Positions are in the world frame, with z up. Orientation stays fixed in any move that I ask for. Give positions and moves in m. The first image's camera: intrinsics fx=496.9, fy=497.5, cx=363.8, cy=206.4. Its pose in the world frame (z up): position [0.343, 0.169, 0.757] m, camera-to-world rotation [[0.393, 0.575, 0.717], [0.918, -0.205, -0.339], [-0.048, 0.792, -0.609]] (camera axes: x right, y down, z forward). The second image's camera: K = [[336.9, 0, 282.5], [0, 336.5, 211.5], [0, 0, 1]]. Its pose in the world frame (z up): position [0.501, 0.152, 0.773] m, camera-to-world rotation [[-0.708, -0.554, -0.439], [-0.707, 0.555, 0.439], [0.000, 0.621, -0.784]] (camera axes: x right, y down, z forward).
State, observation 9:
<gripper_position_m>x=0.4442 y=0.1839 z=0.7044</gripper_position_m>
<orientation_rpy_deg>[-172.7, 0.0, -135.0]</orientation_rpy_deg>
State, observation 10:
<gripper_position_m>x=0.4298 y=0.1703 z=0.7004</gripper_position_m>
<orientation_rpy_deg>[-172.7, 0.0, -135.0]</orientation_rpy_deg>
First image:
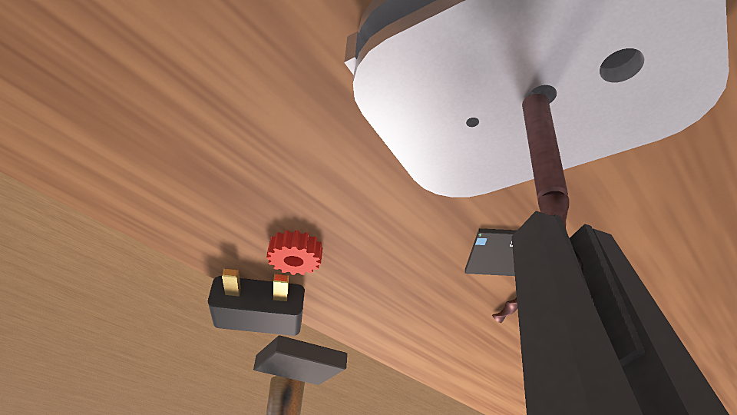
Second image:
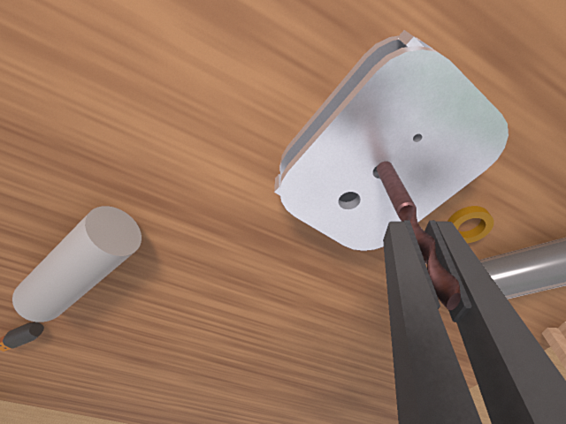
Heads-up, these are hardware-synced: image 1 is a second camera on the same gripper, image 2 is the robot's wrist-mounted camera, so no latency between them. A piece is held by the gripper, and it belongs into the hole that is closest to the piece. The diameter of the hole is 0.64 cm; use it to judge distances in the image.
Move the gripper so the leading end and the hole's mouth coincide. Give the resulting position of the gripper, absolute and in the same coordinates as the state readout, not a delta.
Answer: x=0.4290 y=0.1721 z=0.7001

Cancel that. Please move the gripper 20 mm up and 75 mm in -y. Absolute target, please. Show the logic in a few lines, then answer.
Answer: Now at x=0.4298 y=0.1703 z=0.7004
Move by x=0.0000 y=-0.0750 z=0.0200
x: 0.4298 + 0.0000 = 0.4298
y: 0.1703 - 0.0750 = 0.0953
z: 0.7004 + 0.0200 = 0.7204
Final answer: x=0.4298 y=0.0953 z=0.7204

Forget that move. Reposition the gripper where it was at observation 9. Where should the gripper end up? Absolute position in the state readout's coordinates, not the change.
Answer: x=0.4442 y=0.1839 z=0.7044
